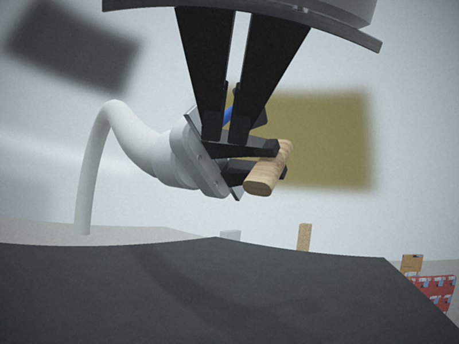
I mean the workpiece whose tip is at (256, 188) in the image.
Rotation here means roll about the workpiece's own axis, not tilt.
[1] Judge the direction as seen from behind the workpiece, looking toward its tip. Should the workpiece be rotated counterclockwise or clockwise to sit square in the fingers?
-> Clockwise
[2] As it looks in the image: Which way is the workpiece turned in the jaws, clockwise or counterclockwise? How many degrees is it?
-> 7 degrees clockwise
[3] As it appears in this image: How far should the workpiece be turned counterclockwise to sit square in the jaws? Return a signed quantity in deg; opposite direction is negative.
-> 7
